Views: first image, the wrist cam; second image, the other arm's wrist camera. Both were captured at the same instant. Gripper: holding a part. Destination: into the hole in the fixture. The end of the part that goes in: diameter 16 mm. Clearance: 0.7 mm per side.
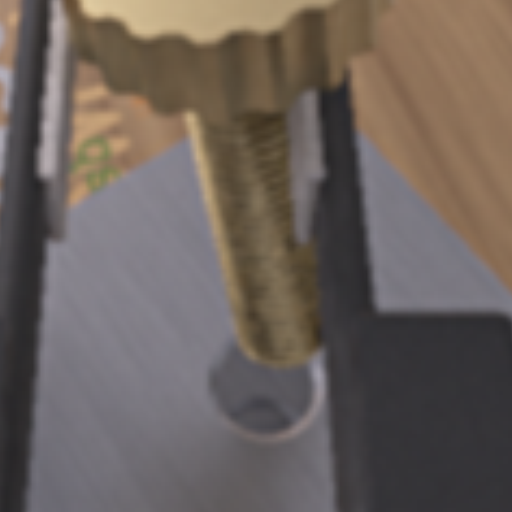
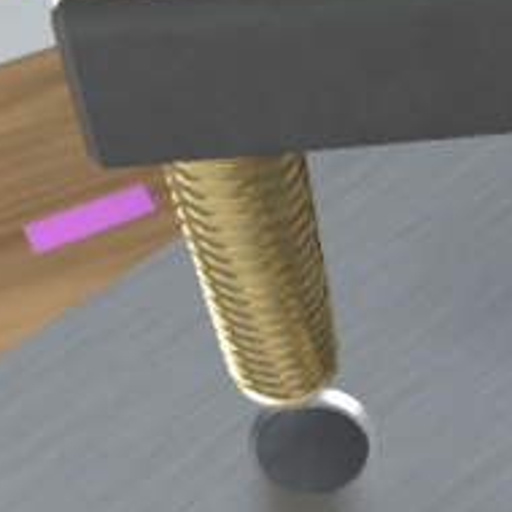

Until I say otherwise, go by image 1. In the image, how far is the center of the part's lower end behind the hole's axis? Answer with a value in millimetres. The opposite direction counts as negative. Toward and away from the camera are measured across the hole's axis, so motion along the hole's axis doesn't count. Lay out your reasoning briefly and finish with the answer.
Image 1: lower end at x=282, y=324, hole at x=265, y=381
Image 2: lower end at x=284, y=359, hole at x=312, y=442
Let g be the gap along the axis, d the offset away from image 1's camera, and s the offset to the right in image 1
s ≈ 2.3 mm
In image 1 it looks 9.0 mm out along the axis: 0.38 g + 0.92 d - 0.01 s = 9.0
In image 2 it looks 11.8 mm out along the axis: 0.57 g + 0.1 d + 0.81 s = 11.8
Solving: g = 16.9 mm, d = 2.8 mm
Answer: 2.8
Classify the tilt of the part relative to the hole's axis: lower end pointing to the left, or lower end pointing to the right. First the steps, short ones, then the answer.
Lower end at x=282, y=324
50 mm back along its center line: x=253, y=144
If it were straight, that would be at x=294, y=157
The difference has a component of 42.1 px to the left
At about 7.54 px/mm, that's 42.1 / 7.54 = 5.6 mm
Its back end leans asin(5.6 / 50) = 6° that way, so its lower end points to the right
Answer: Right
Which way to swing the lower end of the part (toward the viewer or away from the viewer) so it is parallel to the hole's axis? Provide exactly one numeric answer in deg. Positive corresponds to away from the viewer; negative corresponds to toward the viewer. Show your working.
Lower end at x=282, y=324
50 mm back along its center line: x=253, y=144
If it were straight, that would be at x=294, y=157
The difference has a component of 11.3 px away from the viewer
At about 6.42 px/mm, that's 11.3 / 6.42 = 1.8 mm
Its back end leans asin(1.8 / 50) = 2° that way, so its lower end points toward the viewer
Answer: 2
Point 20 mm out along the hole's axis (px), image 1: x=267, y=330
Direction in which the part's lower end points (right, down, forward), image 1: [0.14, 0.70, 0.70]
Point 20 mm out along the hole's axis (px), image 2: x=301, y=358
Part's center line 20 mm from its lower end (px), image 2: x=263, y=273
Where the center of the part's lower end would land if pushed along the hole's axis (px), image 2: x=295, y=429
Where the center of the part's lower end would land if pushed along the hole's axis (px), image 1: x=279, y=367
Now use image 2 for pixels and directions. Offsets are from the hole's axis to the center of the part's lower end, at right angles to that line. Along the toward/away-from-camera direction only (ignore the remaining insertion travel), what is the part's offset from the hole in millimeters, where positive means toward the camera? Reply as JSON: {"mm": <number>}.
{"mm": -2.6}
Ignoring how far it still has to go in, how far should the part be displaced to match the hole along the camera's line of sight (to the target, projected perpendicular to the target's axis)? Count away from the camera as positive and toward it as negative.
-2.6 mm
